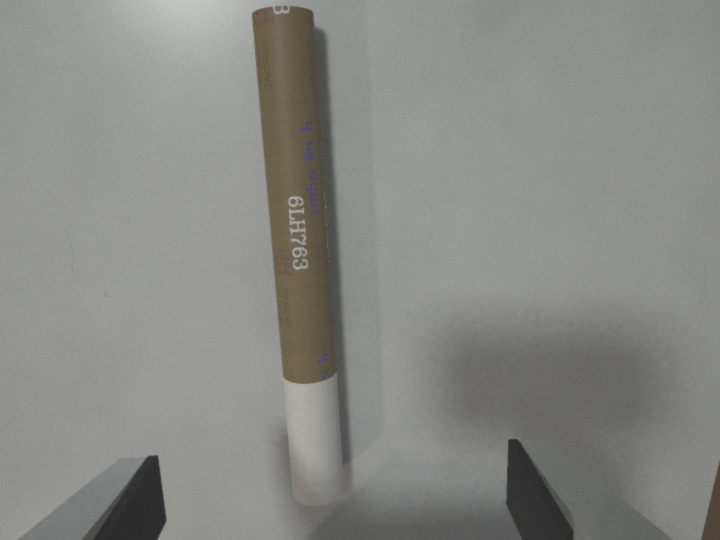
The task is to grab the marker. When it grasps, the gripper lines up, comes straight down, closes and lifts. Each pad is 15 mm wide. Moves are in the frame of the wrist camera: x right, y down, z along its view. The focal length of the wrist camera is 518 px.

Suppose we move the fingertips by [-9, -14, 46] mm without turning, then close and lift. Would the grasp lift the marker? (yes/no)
no
